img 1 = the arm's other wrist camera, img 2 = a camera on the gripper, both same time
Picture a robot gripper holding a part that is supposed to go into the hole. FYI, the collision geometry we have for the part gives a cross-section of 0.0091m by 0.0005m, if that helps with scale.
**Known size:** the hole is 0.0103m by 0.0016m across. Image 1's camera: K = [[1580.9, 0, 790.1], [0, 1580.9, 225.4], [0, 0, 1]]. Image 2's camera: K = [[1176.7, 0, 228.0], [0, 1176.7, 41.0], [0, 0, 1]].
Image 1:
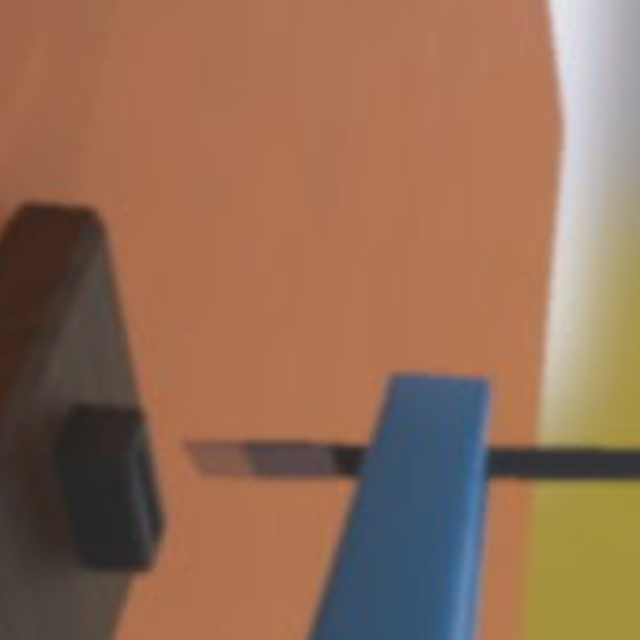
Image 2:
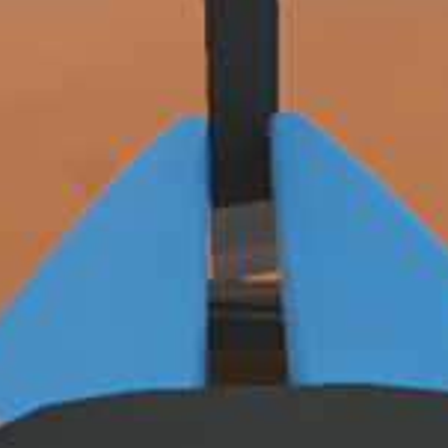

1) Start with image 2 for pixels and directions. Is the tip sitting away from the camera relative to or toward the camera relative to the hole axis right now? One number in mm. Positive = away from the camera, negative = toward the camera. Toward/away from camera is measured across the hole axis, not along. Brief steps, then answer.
Image 2: tip at [247, 276], hole at [246, 305]
Image 1: tip at [193, 459], hole at [150, 493]
Let g be the gap along the axis, d the offset away from image 2's camera, and s the offset to the right in image 2
s ≈ 0.1 mm
In image 2 it looks 3.6 mm out along the axis: 0.83 g + 0.55 d = 3.6
In image 1 it looks -2.6 mm across the axis (down is positive): -0.85 d + 0.53 s = -2.6
Solving: g = 2.3 mm, d = 3.1 mm
Answer: 3.1
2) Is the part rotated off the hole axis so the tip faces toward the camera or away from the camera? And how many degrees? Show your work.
If it were straight, the part would be seen about 58° from end-on
It's seen about 62° from end-on
Its rear end leans 62 - 58 = 4° away from the camera, so its tip points toward the camera
Answer: 4° toward
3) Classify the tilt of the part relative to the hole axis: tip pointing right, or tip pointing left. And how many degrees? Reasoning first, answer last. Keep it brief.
Tip at [247, 276]
30 mm back along its center line: [242, 49]
If it were straight, that would be at [239, 55]
The difference has a component of 3.2 px right
At about 8.48 px/mm, that's 3.2 / 8.48 = 0.4 mm
Its rear end leans asin(0.4 / 30) = 1° that way, so its tip points left
Answer: 1° left
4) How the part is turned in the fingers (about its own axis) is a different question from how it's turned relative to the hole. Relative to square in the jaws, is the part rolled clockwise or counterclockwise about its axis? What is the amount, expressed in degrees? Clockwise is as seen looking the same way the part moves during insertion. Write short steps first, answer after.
Across its tip, its midline runs from [212, 282] to [280, 269]
Square in the fingers, that would run from [210, 277] to [283, 275]
So it's rolled about 19° counterclockwise
Answer: 19° counterclockwise
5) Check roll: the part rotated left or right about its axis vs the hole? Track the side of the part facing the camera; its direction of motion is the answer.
right
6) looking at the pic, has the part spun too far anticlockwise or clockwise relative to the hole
anticlockwise
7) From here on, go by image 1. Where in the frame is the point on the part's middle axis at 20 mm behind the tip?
[473, 463]
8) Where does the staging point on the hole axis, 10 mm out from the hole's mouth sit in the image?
[294, 502]
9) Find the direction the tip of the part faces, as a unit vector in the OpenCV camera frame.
[-0.98, -0.04, -0.18]
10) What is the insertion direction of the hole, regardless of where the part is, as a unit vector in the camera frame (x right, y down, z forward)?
[-0.99, -0.09, -0.12]
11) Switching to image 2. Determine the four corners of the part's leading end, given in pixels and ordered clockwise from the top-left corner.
[212, 281], [279, 269], [281, 270], [213, 283]
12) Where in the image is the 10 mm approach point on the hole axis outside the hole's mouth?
[244, 235]
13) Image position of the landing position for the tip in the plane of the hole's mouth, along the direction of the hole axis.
[247, 291]
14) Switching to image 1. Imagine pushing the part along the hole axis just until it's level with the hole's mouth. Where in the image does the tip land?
[161, 457]
